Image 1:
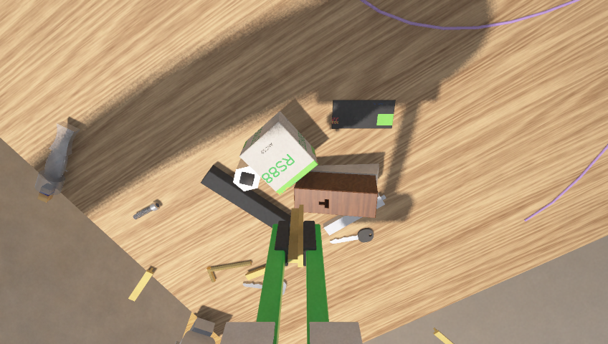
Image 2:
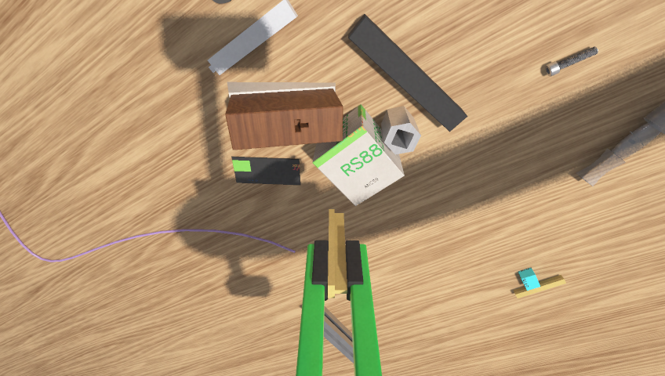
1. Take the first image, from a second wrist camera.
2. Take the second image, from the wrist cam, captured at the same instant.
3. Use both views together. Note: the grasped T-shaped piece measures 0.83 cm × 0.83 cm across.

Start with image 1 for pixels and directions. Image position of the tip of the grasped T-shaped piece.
(297, 209)

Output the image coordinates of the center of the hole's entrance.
(323, 203)

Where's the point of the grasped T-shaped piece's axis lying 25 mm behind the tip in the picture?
(296, 230)

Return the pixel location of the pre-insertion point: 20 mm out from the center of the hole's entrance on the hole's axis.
(321, 215)

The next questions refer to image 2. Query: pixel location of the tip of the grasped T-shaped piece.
(336, 214)

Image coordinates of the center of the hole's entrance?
(301, 125)

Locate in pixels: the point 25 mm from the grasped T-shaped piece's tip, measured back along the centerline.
(336, 246)

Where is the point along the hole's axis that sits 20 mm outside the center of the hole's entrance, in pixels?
(304, 138)

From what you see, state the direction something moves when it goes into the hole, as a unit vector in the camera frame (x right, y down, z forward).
[-0.17, -0.56, 0.81]

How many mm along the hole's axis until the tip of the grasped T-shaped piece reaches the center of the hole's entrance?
61 mm

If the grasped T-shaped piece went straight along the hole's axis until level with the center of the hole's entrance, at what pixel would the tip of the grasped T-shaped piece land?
(321, 161)

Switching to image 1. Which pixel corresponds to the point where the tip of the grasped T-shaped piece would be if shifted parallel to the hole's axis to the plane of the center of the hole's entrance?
(310, 174)

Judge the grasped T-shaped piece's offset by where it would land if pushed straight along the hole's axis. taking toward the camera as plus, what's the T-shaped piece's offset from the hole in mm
+25 mm

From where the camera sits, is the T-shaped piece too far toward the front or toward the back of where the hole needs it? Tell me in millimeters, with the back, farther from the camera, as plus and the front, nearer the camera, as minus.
-25 mm

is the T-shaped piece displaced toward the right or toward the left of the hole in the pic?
toward the left

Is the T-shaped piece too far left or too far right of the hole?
left

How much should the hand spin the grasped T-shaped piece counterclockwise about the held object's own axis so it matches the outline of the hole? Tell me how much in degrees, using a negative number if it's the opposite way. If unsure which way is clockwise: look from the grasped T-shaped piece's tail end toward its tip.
1

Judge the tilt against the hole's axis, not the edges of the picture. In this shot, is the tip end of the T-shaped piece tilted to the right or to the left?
It's tilted to the left.
